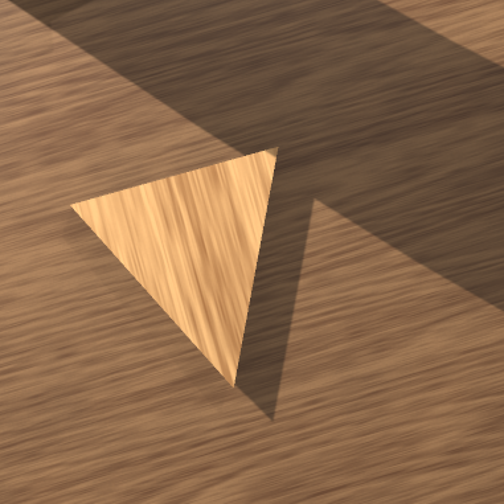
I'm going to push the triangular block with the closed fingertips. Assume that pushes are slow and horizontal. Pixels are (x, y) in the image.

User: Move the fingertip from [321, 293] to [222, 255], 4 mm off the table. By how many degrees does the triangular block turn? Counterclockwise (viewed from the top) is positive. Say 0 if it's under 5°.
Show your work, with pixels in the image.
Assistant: In the image, it goes mostly left.
The center of mass is at [192, 245].
The push's line passes through the center of mass.
Pushing left, through the center of mass, slides it with almost no turn.
Answer: 0
